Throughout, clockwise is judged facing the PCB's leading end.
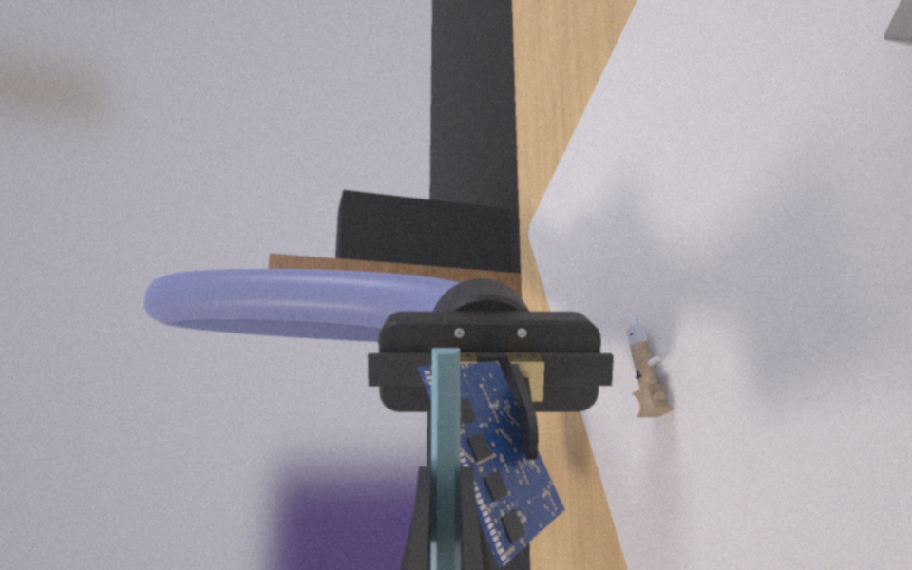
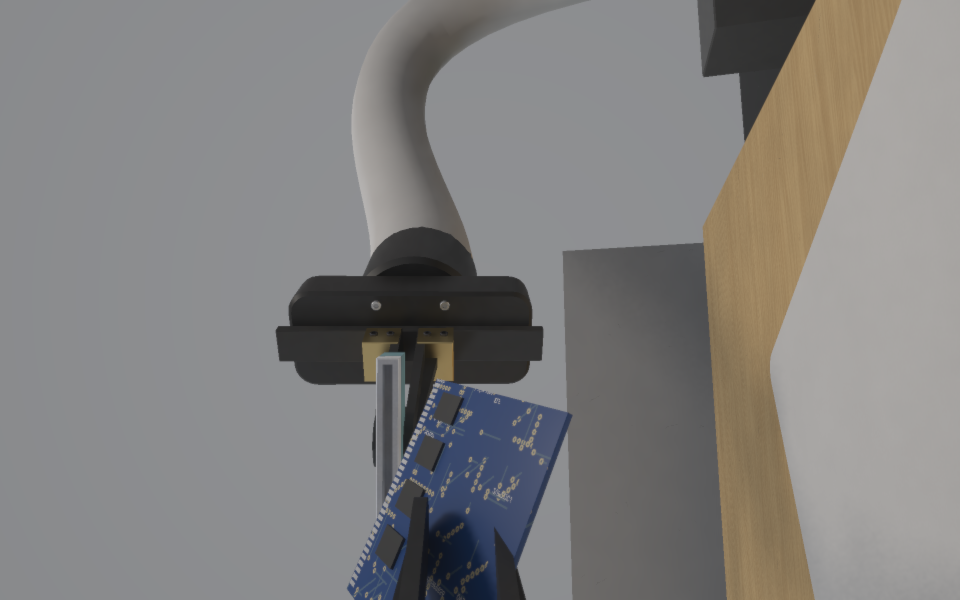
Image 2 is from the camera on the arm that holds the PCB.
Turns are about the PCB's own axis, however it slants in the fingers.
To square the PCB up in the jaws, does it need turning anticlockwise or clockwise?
Clockwise
